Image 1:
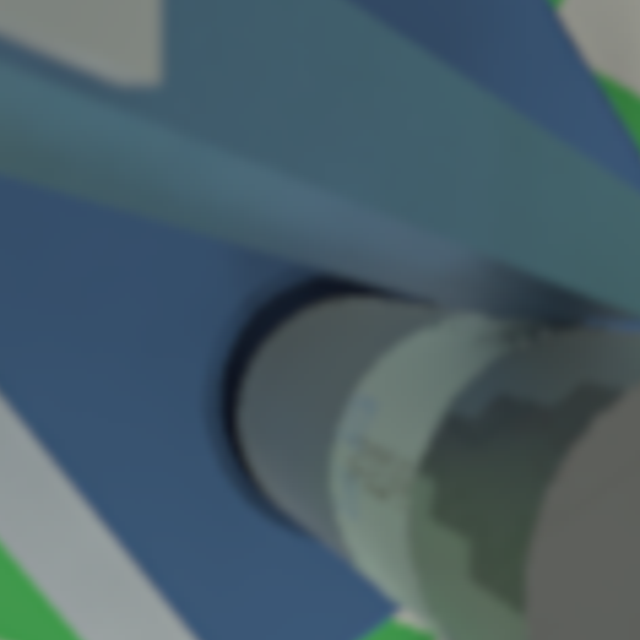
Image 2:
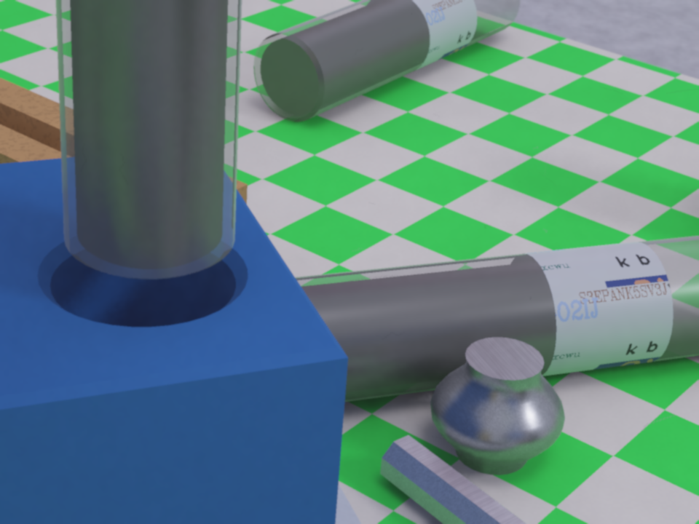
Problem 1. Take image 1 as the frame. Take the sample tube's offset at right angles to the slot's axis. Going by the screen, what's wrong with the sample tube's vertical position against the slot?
It's low

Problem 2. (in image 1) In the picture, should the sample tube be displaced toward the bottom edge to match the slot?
No

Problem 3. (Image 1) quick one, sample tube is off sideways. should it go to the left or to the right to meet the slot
to the right
